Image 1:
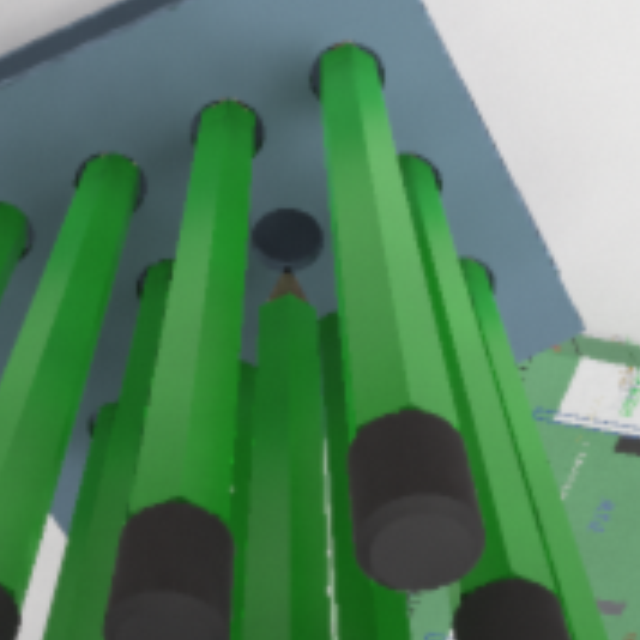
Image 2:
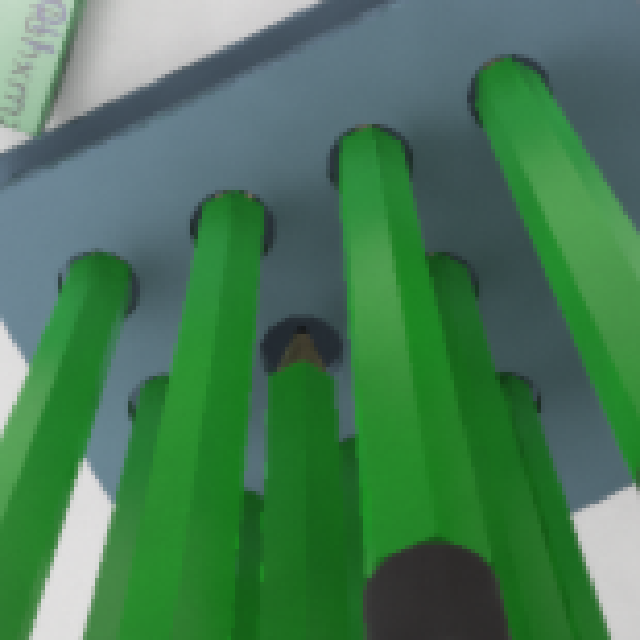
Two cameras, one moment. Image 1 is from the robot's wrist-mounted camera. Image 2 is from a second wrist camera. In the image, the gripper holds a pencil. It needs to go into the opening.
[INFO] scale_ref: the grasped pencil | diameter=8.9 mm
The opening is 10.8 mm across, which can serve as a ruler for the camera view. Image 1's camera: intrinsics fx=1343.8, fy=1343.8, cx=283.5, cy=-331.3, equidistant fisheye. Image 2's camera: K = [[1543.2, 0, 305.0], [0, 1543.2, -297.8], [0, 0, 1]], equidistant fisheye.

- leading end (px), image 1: (287, 269)
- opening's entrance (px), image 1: (287, 240)
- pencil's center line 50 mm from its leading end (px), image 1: (286, 436)
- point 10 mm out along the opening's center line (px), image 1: (287, 268)
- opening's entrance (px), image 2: (301, 352)
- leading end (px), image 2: (301, 328)
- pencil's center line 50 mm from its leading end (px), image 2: (302, 535)
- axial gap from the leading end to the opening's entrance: 1.4 mm
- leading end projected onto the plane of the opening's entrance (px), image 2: (301, 324)
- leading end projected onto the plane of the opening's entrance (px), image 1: (287, 265)

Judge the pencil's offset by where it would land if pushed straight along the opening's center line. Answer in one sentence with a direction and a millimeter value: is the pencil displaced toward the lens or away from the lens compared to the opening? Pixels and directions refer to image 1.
It is displaced 4.2 mm away from the lens.

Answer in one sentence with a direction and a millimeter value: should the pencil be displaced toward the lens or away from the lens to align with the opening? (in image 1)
It should be displaced 4.2 mm toward the lens.

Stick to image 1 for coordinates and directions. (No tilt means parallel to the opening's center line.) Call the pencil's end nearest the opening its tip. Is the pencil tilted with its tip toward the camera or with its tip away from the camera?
It's tilted 2° with its tip away from the camera.

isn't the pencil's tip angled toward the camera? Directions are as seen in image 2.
yes

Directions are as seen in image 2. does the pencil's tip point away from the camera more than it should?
no

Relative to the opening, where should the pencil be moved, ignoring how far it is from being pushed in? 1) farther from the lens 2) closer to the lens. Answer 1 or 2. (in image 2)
1

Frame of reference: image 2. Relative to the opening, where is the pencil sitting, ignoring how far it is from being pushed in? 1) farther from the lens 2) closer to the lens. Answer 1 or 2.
2
